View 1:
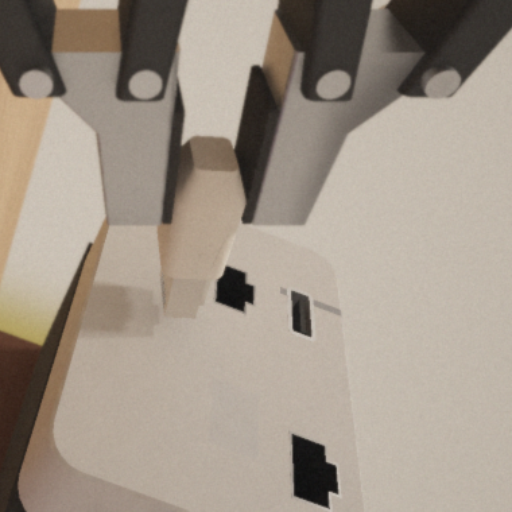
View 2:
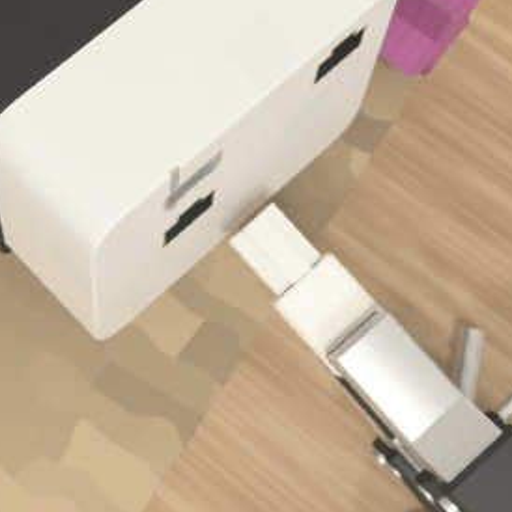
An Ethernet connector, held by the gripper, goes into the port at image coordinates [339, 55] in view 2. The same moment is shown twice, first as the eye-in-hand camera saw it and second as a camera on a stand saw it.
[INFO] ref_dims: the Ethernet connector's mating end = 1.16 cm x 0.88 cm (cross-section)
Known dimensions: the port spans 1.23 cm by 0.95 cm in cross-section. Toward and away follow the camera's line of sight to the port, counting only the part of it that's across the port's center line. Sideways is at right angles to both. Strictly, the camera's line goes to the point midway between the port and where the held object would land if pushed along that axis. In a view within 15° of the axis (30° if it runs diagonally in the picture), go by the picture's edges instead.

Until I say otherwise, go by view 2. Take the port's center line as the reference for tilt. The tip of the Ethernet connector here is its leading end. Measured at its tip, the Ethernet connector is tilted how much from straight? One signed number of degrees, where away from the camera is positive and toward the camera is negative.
-12°
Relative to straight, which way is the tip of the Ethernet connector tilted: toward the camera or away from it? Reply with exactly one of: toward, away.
toward
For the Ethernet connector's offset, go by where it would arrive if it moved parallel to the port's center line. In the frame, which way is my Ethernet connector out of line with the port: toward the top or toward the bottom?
bottom
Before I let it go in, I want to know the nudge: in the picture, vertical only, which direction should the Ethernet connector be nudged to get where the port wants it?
Up
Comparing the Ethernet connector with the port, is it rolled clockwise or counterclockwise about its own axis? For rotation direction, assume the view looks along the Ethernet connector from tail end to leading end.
counterclockwise
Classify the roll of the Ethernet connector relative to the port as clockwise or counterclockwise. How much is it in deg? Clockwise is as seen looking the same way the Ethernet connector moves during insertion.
counterclockwise, 13°
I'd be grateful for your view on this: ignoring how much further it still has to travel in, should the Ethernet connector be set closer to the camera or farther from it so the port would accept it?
closer
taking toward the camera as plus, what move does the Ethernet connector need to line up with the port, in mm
+20.9 mm
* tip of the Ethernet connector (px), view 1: (176, 296)
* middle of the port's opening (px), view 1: (309, 470)
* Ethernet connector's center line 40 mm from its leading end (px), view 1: (213, 154)
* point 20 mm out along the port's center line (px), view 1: (371, 428)
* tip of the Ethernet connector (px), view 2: (249, 222)
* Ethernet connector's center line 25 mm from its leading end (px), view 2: (333, 314)
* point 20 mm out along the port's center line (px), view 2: (418, 125)
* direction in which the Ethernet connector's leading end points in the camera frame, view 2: [-0.67, -0.74, 0.09]
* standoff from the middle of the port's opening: 5.2 mm
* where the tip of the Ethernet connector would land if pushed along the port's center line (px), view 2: (231, 205)
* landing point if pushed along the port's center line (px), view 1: (168, 309)
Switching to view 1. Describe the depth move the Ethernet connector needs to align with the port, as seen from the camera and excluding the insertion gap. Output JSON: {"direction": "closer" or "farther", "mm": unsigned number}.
{"direction": "closer", "mm": 2.7}
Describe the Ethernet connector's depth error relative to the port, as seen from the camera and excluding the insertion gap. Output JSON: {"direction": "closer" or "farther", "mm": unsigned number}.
{"direction": "farther", "mm": 2.7}
